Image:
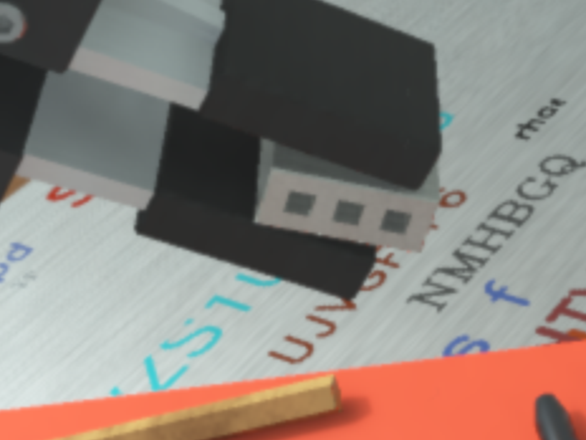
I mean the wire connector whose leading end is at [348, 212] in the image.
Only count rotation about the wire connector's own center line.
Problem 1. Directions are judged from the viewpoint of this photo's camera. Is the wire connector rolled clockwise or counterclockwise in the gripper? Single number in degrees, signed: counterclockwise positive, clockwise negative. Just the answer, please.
9

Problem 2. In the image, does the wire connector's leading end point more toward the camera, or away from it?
toward

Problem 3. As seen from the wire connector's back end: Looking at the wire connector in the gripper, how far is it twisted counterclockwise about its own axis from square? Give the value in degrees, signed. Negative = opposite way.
-9
